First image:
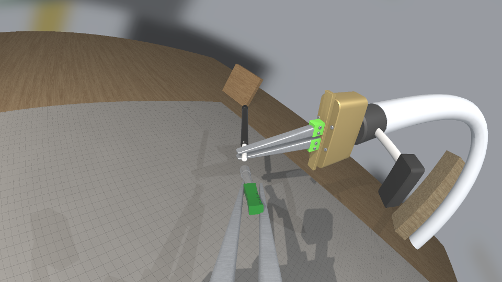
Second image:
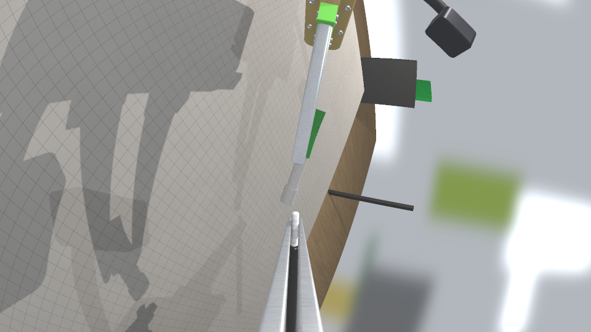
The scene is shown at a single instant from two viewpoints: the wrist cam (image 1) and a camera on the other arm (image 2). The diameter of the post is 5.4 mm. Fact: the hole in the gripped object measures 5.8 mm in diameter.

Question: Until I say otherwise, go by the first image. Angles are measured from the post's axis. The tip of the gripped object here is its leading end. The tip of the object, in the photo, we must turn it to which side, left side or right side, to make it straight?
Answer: right
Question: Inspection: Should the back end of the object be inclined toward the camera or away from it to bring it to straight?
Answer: The back end should be inclined 17.4° away from the camera.
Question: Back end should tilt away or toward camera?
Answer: away
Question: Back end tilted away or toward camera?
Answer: toward
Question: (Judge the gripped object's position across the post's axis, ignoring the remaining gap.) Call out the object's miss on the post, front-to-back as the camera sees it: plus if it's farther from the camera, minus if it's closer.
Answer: +6.5 mm
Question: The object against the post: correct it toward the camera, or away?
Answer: toward the camera
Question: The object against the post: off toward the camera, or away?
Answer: away
